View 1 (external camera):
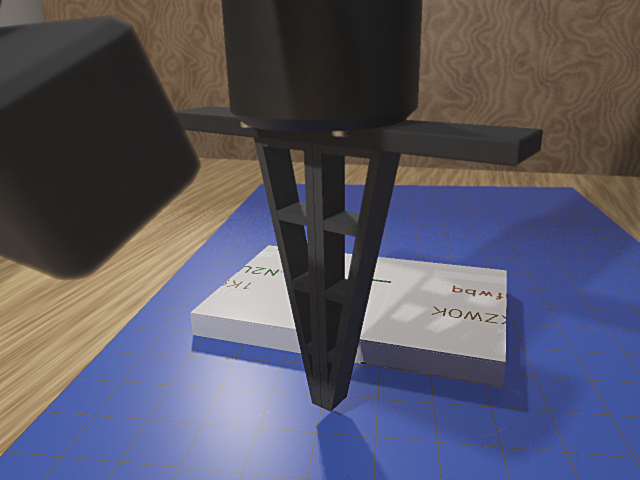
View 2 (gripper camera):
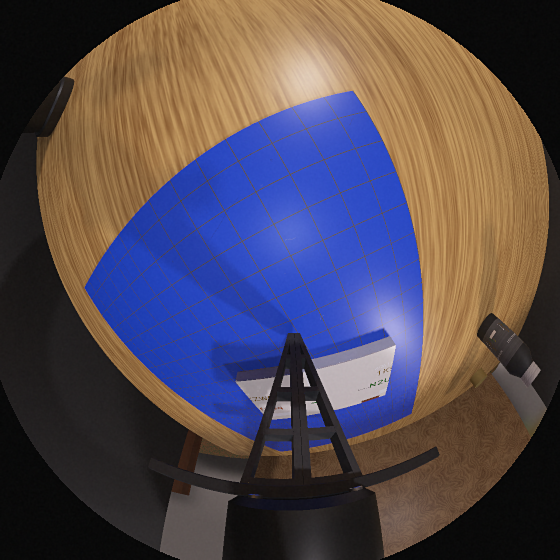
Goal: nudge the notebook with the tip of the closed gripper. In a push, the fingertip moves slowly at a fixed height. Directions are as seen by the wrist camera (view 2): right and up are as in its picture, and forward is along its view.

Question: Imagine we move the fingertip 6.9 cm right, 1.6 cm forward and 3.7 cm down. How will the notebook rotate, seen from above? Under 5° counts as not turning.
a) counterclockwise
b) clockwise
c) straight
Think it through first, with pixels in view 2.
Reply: The push goes from (293, 338) to (364, 365).
In view 2, it goes mostly right.
The center of mass is at (321, 390).
The push's line passes above the center of mass.
Pushing right, above the center of mass, turns it clockwise.
Answer: b

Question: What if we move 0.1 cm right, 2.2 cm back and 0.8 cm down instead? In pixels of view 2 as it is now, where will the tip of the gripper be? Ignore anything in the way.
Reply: (298, 360)

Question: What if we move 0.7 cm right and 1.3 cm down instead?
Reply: (301, 354)

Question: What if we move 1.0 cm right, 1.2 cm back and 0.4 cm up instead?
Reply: (309, 338)
